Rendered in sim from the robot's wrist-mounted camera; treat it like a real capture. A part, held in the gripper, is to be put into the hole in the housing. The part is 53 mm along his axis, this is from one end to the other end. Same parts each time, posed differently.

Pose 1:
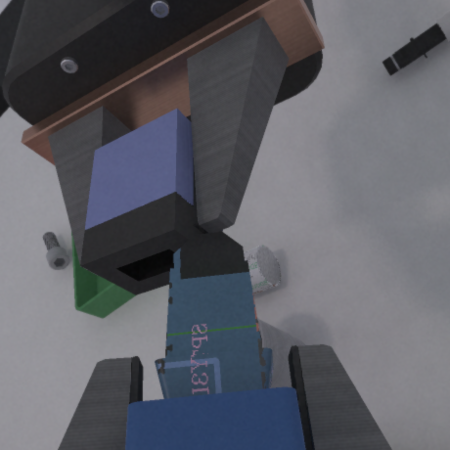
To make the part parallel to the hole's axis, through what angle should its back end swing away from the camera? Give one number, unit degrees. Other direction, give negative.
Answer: 1
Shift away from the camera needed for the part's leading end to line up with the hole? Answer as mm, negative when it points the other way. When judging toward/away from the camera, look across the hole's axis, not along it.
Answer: 14.8
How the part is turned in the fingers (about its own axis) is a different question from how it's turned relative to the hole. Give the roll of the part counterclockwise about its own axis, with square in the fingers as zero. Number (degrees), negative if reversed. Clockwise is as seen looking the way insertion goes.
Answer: 6
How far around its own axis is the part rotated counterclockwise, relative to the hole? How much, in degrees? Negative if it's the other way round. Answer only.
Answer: -26
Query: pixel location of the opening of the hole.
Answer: (153, 266)
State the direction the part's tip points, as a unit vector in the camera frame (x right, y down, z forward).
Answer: [-0.08, -0.86, 0.51]

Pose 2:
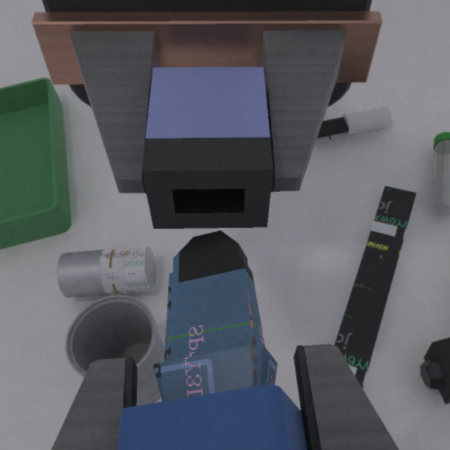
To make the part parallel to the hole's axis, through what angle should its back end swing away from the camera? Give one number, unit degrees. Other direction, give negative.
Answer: -4
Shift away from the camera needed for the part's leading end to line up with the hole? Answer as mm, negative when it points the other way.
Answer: -0.8
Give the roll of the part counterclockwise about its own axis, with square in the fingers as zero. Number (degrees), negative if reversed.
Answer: 18
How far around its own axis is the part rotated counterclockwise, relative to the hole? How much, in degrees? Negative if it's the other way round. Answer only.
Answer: 18
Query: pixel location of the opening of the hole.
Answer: (209, 201)
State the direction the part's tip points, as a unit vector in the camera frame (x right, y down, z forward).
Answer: [-0.08, -0.86, 0.51]

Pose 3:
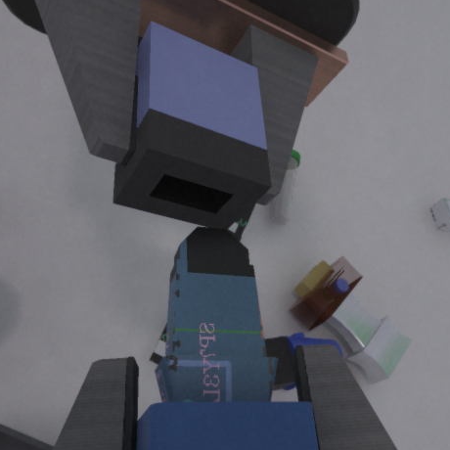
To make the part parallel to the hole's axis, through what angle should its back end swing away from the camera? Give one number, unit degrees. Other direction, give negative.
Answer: -3
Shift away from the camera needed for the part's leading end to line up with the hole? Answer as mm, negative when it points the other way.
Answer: -4.3
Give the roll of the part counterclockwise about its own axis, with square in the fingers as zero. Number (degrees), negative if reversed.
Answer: -16
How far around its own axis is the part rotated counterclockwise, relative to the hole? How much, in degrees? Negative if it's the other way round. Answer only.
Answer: 14
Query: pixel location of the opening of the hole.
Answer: (191, 195)
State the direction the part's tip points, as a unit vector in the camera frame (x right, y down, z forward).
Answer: [-0.06, -0.90, 0.44]

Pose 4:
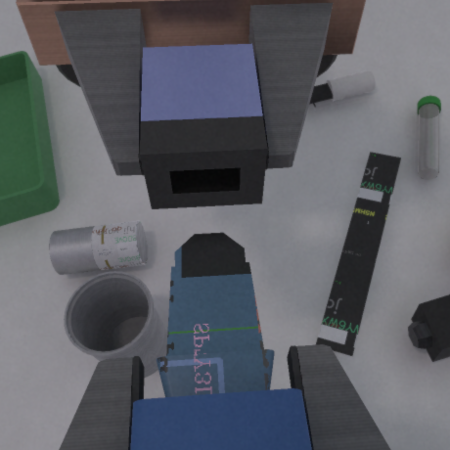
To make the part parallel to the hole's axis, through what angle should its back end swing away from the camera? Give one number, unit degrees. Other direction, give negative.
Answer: 0
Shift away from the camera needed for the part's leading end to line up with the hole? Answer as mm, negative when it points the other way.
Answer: 0.0
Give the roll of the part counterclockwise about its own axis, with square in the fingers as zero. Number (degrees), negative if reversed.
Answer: 0
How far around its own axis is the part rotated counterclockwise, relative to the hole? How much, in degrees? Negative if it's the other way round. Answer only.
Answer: 0
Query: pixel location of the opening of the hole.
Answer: (205, 181)
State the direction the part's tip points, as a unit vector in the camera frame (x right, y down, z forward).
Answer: [-0.08, -0.86, 0.51]

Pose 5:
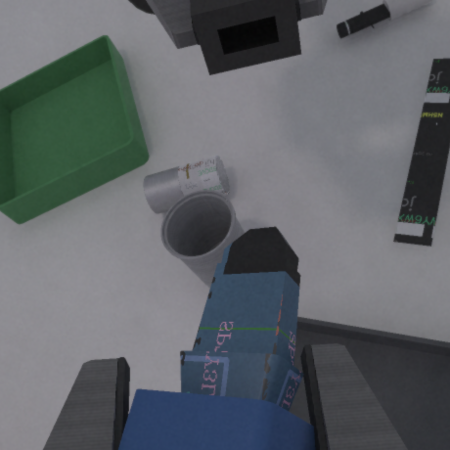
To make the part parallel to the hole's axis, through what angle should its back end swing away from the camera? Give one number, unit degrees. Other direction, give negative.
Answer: -4
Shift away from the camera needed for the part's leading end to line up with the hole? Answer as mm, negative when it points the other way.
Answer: -1.2
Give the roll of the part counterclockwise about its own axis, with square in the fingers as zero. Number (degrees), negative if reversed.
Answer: 30
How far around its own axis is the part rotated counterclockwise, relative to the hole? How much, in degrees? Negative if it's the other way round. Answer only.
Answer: 16
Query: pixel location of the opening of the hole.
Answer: (248, 35)
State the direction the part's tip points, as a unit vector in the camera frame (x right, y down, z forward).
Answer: [0.18, -0.88, 0.43]
